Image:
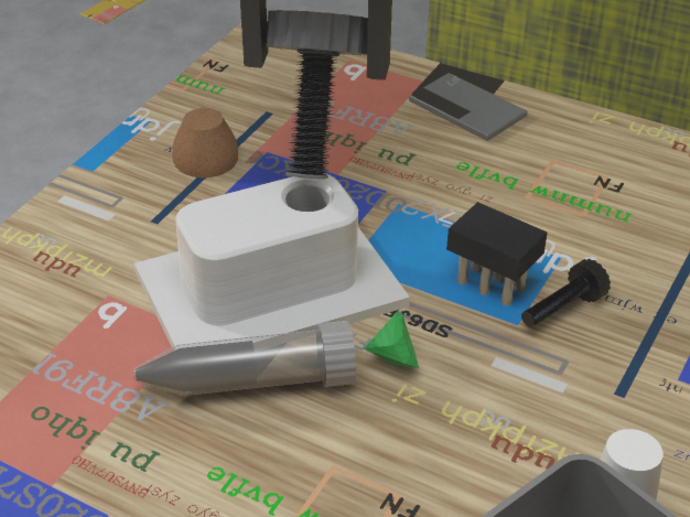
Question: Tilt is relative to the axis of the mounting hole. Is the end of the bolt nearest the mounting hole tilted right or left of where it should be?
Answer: left
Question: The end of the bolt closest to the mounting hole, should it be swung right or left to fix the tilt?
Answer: It should be swung right.
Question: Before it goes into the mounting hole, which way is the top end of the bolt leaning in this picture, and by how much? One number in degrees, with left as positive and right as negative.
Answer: -5°
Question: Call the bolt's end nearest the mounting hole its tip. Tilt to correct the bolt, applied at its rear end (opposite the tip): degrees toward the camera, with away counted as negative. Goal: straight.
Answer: 33°
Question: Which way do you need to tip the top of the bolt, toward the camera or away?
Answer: toward
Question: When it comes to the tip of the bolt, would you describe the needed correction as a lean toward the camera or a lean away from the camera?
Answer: Away
